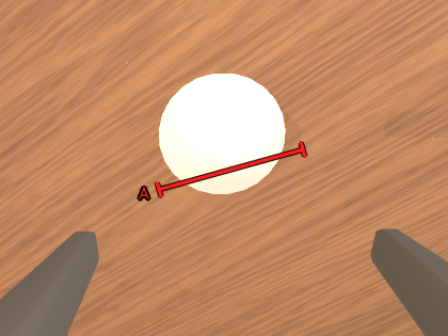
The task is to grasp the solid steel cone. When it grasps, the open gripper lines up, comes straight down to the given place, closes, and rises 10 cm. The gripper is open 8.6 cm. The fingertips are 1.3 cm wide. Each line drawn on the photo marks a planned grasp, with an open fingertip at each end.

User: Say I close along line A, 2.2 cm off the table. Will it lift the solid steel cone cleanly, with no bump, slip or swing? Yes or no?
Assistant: No
